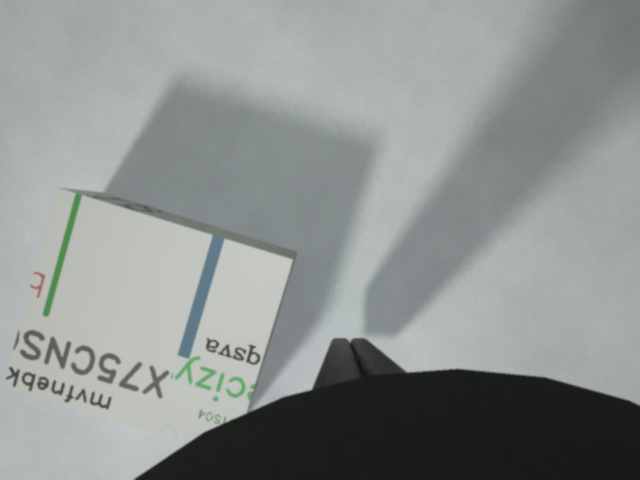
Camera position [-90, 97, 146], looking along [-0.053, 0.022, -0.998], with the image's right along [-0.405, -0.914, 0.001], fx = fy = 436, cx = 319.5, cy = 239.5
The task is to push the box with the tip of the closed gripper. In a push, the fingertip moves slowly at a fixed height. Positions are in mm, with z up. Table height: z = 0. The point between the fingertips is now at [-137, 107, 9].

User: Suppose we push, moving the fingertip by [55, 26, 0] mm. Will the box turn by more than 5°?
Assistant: Yes.

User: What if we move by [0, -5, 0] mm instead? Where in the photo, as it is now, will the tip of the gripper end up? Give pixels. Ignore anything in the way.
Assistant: [363, 357]

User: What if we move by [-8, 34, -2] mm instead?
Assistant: [262, 425]
